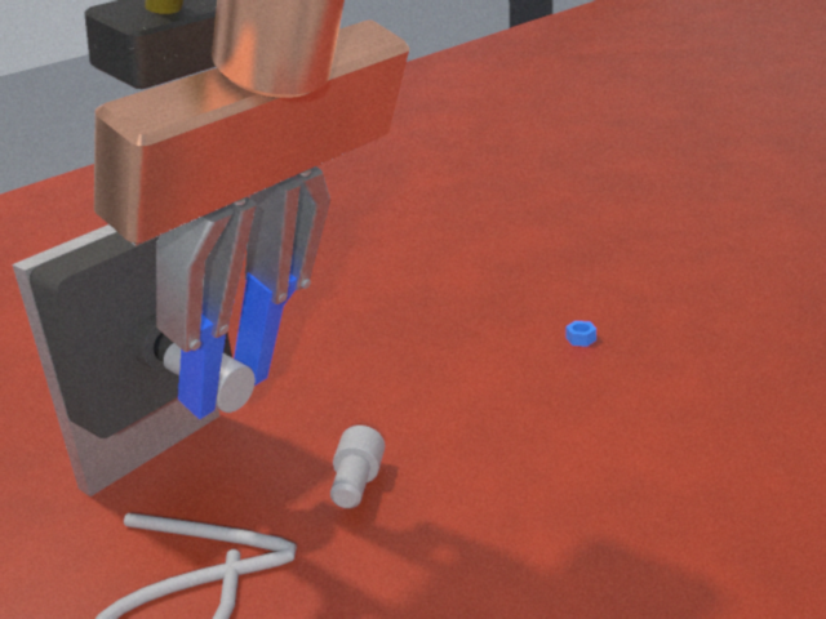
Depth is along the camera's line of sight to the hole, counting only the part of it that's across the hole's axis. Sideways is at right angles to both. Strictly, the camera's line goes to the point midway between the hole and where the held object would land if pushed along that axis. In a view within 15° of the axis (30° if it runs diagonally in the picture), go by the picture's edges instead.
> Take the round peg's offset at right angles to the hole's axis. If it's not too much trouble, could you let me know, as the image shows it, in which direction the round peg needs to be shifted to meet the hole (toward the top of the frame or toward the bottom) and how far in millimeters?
Toward the top of the frame, 3 mm
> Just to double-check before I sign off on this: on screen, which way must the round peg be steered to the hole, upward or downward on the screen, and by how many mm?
Upward, 3 mm
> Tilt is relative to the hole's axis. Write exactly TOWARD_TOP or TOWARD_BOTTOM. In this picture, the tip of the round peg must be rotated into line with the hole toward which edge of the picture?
TOWARD_BOTTOM
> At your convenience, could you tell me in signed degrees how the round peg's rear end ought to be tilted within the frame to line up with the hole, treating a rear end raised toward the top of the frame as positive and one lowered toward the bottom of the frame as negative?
+4°
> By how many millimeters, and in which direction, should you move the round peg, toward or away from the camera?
2 mm toward the camera
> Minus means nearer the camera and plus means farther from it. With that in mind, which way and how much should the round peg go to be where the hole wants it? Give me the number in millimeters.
-2 mm
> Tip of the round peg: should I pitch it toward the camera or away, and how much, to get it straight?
Away, 6°
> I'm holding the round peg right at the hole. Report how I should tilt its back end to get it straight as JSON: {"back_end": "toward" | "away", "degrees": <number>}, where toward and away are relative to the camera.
{"back_end": "toward", "degrees": 6}
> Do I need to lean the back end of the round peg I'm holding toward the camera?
Yes.
